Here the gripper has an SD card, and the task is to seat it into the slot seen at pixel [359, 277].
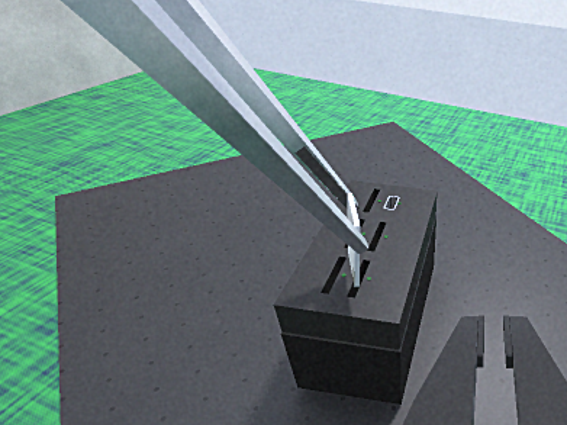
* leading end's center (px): (353, 268)
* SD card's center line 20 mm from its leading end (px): (353, 232)
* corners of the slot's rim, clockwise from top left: (363, 259), (370, 260), (355, 297), (346, 296)
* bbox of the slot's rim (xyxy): [346, 259, 370, 297]
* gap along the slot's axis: 10.4 mm
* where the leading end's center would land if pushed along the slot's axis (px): (355, 284)
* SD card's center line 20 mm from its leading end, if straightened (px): (349, 233)
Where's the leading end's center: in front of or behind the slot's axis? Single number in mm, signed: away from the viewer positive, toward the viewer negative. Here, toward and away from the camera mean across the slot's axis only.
-4.5
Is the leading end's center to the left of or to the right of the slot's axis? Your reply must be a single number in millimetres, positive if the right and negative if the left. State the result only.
-2.1
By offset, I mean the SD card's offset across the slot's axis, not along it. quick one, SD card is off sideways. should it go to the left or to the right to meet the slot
to the right
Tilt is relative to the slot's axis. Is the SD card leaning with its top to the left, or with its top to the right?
Top to the right
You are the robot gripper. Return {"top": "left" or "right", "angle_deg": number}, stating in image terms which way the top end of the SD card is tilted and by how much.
{"top": "right", "angle_deg": 5}
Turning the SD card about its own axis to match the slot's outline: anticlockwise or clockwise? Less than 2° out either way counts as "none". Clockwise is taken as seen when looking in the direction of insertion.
clockwise
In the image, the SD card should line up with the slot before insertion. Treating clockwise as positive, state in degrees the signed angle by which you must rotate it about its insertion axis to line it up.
+25°
